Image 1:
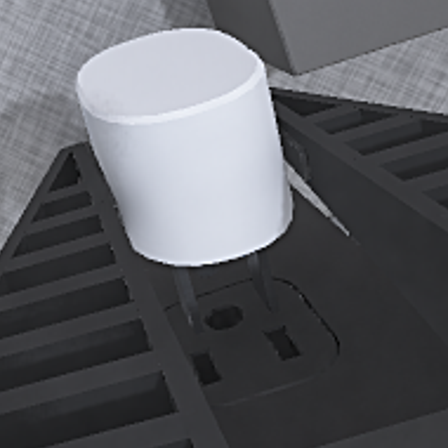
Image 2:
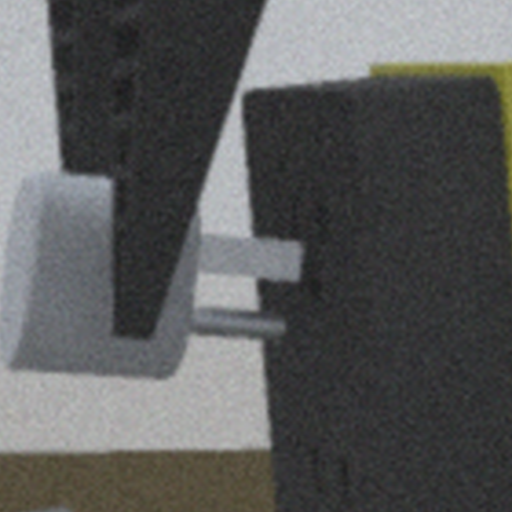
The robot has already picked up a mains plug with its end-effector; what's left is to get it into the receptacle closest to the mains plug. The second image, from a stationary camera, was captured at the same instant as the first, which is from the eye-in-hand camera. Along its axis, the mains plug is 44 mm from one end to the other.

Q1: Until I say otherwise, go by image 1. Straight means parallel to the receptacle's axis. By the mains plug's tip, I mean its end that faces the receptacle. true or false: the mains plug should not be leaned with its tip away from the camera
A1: true

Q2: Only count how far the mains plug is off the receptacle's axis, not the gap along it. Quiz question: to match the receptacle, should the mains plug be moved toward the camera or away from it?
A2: Toward it

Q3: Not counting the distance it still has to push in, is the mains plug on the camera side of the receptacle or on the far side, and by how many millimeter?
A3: On the far side, 6.9 mm.

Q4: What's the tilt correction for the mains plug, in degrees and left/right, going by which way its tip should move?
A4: 7° right

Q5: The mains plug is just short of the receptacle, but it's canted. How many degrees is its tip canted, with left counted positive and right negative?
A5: +7°
